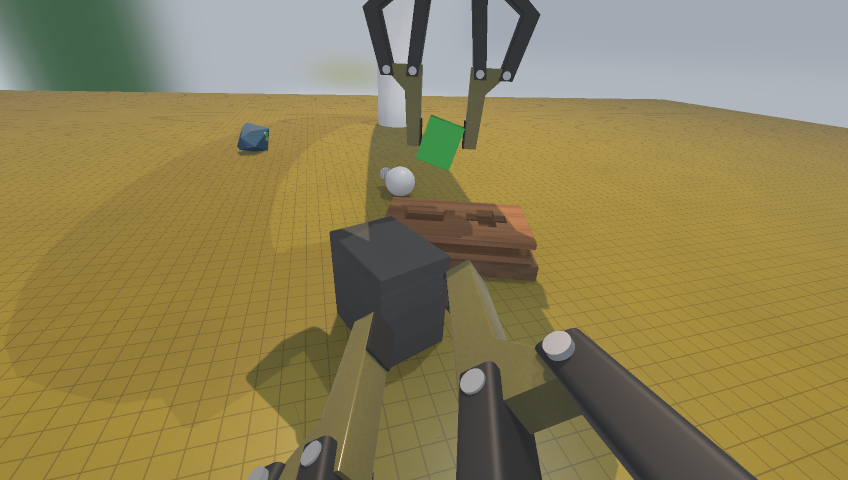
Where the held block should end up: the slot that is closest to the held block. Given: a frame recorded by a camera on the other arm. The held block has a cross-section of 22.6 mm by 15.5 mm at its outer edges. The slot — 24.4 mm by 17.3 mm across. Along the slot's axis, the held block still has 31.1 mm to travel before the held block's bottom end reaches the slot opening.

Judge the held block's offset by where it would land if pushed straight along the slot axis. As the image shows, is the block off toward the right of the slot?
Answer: Yes

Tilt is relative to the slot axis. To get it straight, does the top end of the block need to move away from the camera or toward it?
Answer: Toward

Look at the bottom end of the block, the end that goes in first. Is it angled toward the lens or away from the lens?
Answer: toward

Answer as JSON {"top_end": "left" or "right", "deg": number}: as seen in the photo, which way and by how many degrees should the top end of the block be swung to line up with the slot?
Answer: {"top_end": "left", "deg": 17}

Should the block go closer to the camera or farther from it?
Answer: Closer

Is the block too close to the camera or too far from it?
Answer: Too far

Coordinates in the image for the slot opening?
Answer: (424, 213)

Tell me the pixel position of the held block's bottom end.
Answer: (432, 162)

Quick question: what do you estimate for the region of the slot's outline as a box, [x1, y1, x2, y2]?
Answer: [405, 207, 443, 220]

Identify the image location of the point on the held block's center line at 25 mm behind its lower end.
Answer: (446, 125)

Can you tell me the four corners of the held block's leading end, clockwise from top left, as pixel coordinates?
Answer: (417, 154), (448, 166), (448, 171), (415, 158)

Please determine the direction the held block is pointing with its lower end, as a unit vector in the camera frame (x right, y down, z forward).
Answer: [-0.34, 0.86, 0.37]
